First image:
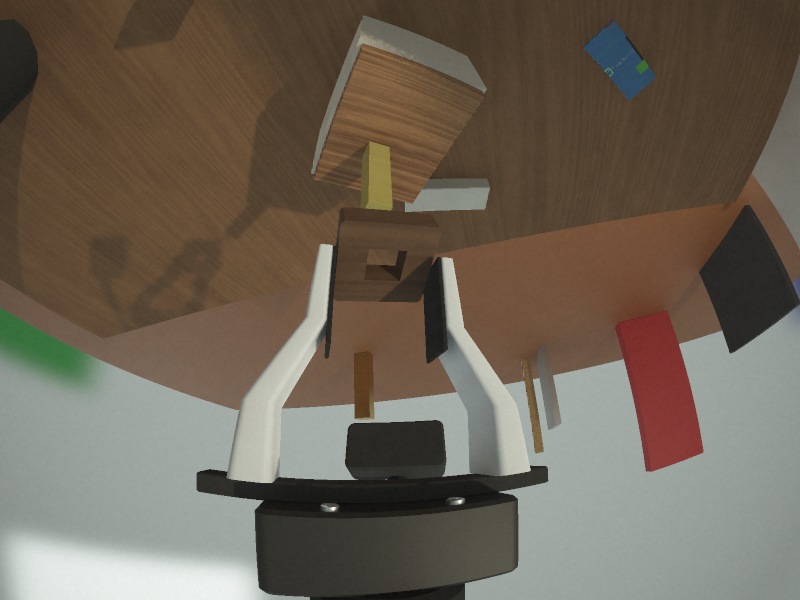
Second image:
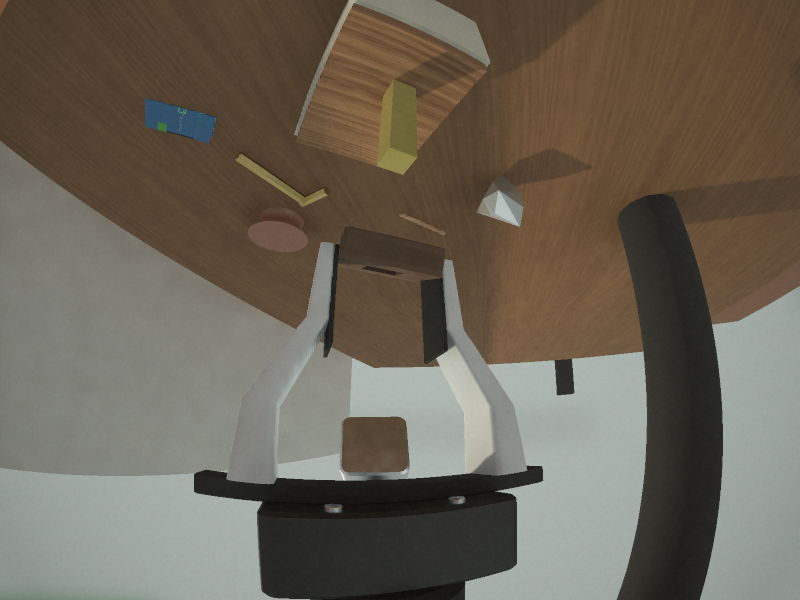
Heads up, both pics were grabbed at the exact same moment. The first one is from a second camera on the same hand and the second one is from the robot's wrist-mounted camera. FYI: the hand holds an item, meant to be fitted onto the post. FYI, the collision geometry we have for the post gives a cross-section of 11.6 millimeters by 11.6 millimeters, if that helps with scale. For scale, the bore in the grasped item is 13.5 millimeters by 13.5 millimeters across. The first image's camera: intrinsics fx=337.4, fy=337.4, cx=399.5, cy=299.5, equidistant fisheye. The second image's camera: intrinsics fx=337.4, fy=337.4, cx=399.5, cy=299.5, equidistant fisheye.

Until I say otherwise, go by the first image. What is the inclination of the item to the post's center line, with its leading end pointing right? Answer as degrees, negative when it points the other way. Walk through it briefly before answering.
Leading end at [381, 250]
10 mm back along its center line: [385, 266]
If it were straight, that would be at [381, 272]
The difference has a component of 3.5 px right
At about 2.79 px/mm, that's 3.5 / 2.79 = 1.3 mm
Its tail end leans asin(1.3 / 10) = 7° that way, so its leading end points left
Final answer: -7
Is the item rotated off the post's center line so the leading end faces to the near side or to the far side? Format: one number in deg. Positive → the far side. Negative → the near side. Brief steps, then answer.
Leading end at [381, 250]
10 mm back along its center line: [385, 266]
If it were straight, that would be at [381, 272]
The difference has a component of 4.9 px to the near side
At about 1.55 px/mm, that's 4.9 / 1.55 = 3.2 mm
Its tail end leans asin(3.2 / 10) = 19° that way, so its leading end points to the far side
Final answer: 19
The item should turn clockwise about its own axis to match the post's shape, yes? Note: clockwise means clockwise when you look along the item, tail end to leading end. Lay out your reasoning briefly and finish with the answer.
Across its leading end, its midline runs from [335, 248] to [424, 253]
Matched to the post, that would run from [337, 241] to [421, 259]
So it's rolled about 10° counterclockwise
Final answer: yes
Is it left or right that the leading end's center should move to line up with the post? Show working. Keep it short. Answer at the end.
Leading end at [381, 250], post at [376, 212]
Gap along the axis ≈ 30.8 mm
Pushed straight on, it lands at [379, 194]
Its miss has a component of 4.0 px right
Scale that way ≈ 2.24 px/mm
Offset = 4.0 / 2.24 = 1.8 mm
Final answer: left
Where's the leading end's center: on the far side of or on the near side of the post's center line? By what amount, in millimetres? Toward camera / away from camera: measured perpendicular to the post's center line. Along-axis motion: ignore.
11.9 mm to the near side
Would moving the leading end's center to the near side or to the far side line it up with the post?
far side
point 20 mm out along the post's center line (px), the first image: [376, 247]
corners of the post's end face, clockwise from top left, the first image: [368, 201], [392, 207], [383, 223], [360, 218]
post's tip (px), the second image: [396, 161]
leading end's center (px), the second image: [386, 244]
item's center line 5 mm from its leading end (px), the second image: [384, 258]
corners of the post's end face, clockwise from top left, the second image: [389, 147], [417, 157], [403, 174], [376, 165]
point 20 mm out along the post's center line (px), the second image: [395, 202]
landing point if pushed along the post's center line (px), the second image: [389, 180]
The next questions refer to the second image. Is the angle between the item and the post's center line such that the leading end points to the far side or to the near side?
near side
